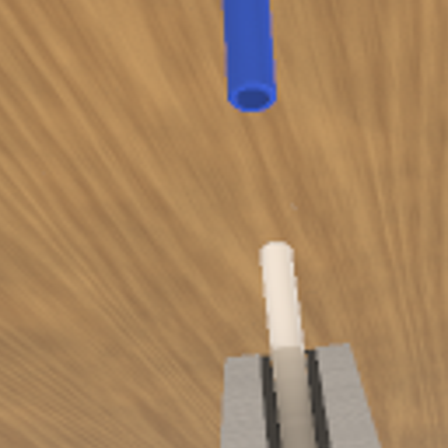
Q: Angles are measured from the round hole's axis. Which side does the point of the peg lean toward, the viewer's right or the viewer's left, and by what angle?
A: The viewer's left, 2°
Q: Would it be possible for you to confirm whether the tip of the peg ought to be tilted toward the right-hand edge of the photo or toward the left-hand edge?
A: It ought to be tilted toward the right-hand edge.
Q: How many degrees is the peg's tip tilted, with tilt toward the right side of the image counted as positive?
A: -2°
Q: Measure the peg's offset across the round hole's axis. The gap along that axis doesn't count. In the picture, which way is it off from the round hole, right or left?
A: right
